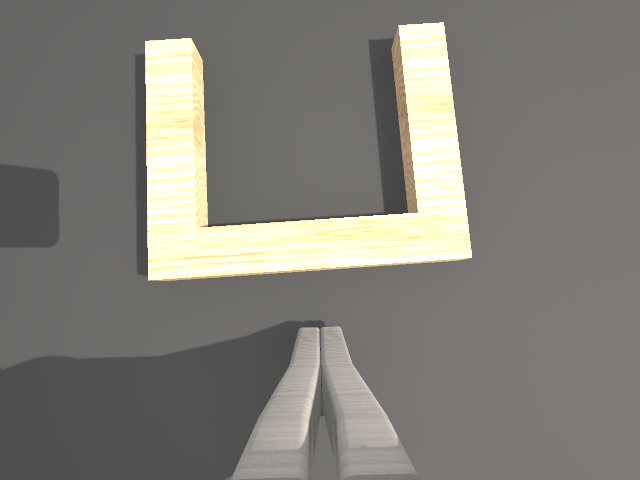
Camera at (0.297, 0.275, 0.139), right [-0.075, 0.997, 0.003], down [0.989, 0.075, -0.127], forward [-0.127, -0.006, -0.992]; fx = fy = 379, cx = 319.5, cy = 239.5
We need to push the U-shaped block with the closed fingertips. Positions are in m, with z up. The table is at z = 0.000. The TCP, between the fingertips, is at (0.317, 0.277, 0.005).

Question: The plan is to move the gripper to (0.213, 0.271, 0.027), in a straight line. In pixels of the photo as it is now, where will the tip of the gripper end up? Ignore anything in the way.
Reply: (327, 24)

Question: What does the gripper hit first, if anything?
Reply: The U-shaped block
